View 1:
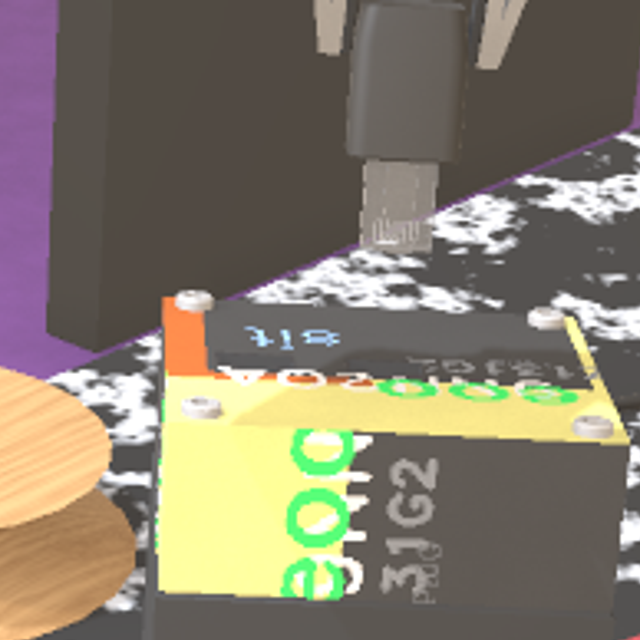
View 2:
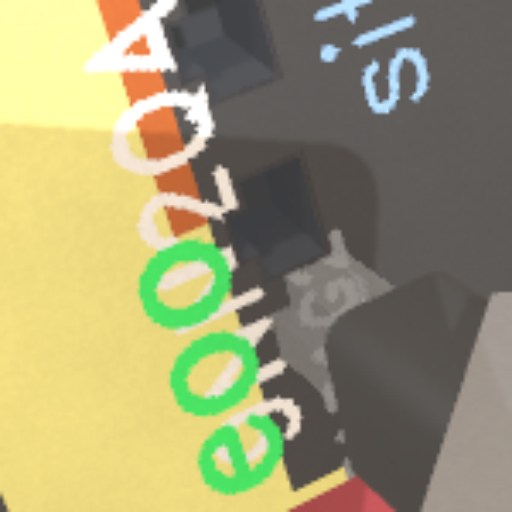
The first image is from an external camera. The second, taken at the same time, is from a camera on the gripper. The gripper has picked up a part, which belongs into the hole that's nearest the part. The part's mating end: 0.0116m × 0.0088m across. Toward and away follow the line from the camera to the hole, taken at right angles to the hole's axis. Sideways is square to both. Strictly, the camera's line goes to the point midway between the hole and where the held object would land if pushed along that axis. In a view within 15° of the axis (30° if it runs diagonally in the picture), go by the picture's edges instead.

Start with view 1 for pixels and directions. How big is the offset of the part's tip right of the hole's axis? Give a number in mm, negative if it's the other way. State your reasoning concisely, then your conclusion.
Leading end at (395, 248), hole at (385, 367)
Gap along the axis ≈ 21.6 mm
Pushed straight in, it lands at (384, 374)
Its miss has a component of 0.0 px left
Scale that way ≈ 5.94 px/mm
Offset = 0.0 / 5.94 = 0.0 mm
Final answer: 0.0

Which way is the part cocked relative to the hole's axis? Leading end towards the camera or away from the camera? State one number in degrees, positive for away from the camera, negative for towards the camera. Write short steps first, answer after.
If it were straight, the part would be seen about 76° from end-on
It's seen about 81° from end-on
Its tail end leans 81 - 76 = 5° away from the camera, so its leading end points towards the camera
Final answer: -5

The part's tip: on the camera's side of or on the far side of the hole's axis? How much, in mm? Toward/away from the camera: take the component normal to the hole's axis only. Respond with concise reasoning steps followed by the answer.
View 1: leading end at (395, 248), hole at (385, 367)
View 2: leading end at (324, 313), hole at (283, 218)
Let g be the gap along the axis, d the offset away from view 1's camera, and s the offset to the right in view 1
s ≈ 0.0 mm
In view 1 it looks 19.5 mm out along the axis: 0.96 g + 0.27 d = 19.5
In view 2 it looks 4.1 mm across the axis (down is positive): -0.84 d + 0.54 s = 4.1
Solving: g = 21.7 mm, d = -4.9 mm
Final answer: 4.9 mm to the camera's side

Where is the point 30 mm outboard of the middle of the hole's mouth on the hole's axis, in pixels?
(399, 190)

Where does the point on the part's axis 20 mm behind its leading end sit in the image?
(404, 125)

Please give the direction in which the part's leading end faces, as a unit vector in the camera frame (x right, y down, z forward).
[-0.05, 0.94, 0.35]

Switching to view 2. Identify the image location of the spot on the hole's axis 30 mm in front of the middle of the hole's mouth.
(406, 332)

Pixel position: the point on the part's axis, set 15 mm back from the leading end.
(402, 374)

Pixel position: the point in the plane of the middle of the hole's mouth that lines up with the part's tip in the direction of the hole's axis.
(241, 231)

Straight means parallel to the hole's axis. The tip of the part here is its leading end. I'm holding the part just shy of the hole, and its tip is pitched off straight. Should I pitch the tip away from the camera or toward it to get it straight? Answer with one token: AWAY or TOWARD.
AWAY

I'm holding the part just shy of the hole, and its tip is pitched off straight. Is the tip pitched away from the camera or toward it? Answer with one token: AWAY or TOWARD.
TOWARD

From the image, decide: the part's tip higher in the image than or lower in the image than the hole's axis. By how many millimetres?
4.1 mm lower

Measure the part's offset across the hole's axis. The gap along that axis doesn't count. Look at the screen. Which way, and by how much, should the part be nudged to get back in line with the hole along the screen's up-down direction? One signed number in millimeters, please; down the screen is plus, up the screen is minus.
-4.1 mm
